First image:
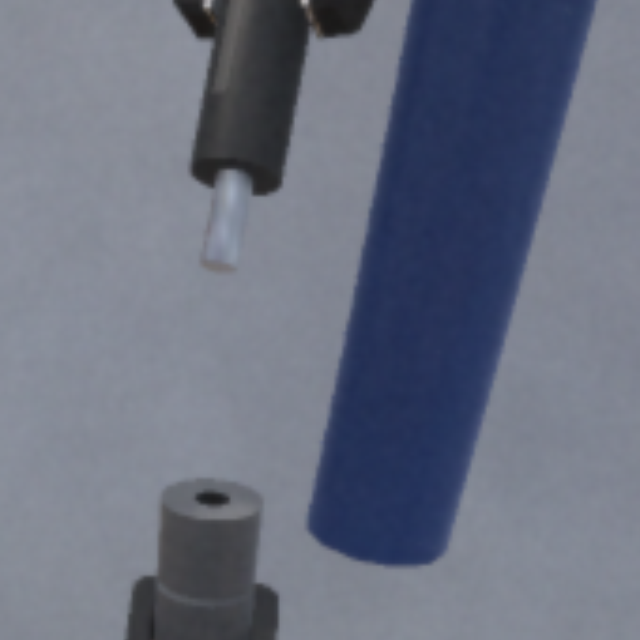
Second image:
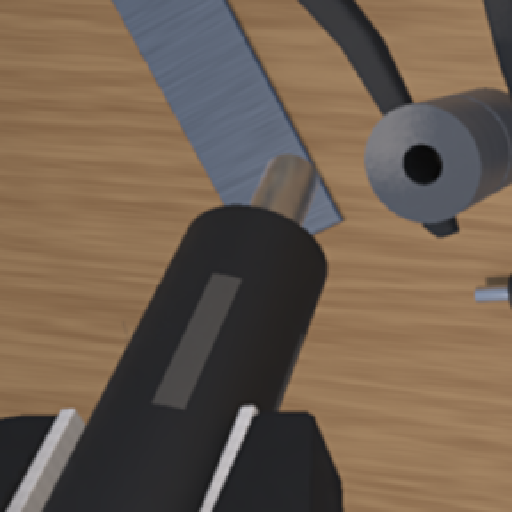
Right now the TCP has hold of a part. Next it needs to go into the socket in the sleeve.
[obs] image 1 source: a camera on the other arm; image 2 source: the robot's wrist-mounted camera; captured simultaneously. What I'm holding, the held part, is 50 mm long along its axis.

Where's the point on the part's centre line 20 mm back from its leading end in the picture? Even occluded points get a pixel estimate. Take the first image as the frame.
(249, 103)
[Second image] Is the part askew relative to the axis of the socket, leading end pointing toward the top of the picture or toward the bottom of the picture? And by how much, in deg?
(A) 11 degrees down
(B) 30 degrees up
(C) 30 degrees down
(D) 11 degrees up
B
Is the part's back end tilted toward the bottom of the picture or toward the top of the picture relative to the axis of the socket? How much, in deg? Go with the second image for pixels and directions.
30 degrees down
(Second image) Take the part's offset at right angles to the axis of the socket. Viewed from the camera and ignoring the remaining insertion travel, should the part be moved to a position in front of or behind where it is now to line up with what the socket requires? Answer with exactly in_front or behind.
behind
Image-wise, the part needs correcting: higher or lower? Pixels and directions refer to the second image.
Lower
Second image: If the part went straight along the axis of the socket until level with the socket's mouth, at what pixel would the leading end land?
(420, 134)
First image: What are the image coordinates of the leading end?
(218, 267)
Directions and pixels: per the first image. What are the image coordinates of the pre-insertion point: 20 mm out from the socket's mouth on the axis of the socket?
(222, 354)
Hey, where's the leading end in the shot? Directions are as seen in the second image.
(293, 173)
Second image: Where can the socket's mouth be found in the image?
(422, 164)
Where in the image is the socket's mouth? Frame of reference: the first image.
(212, 498)
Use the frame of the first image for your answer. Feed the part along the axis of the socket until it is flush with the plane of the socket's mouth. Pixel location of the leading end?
(201, 508)
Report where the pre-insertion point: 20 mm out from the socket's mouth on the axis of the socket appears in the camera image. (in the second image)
(351, 192)
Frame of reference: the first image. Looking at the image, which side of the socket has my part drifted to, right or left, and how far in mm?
Left, 1.3 mm
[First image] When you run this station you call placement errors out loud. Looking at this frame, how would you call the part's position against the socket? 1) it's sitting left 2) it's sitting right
1
